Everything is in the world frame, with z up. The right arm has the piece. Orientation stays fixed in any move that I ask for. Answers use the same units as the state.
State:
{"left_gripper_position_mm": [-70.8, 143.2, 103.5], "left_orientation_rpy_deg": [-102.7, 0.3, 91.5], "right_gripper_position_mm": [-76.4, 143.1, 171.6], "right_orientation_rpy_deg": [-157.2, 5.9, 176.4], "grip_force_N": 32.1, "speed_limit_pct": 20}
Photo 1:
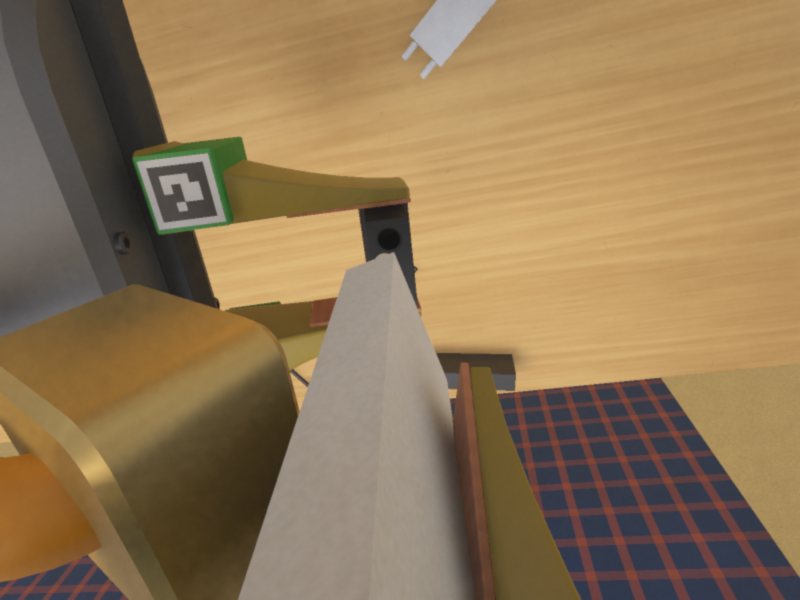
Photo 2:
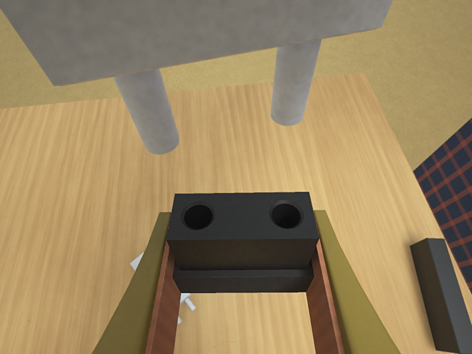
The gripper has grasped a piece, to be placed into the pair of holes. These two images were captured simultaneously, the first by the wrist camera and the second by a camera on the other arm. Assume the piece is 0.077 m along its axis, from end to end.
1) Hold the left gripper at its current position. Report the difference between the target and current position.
[0.0, 0.0, 0.0]

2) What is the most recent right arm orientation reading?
[-157.2, 5.9, 176.4]
